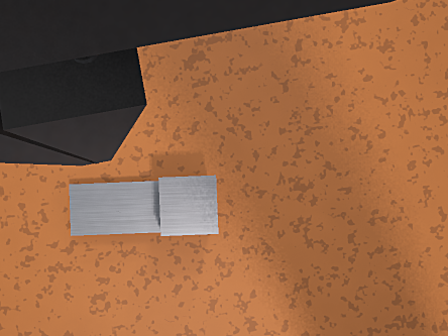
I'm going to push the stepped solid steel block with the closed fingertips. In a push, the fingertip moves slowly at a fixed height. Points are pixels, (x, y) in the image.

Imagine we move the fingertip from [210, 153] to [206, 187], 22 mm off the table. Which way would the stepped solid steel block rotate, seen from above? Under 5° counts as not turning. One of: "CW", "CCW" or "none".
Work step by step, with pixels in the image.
In the image, it goes mostly down.
The center of mass is at [164, 206].
The push's line passes right of the center of mass.
Pushing down, right of the center of mass, turns it clockwise.
Answer: CW
